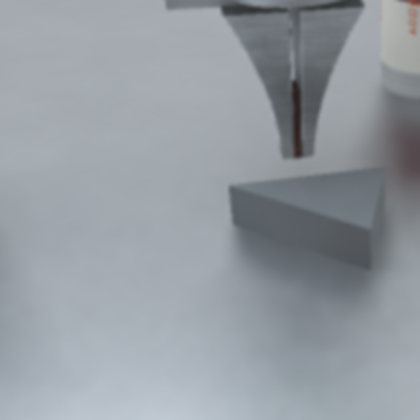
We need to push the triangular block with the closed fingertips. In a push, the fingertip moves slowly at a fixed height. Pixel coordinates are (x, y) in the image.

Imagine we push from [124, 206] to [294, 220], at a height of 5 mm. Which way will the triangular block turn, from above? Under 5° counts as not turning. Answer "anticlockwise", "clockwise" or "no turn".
no turn
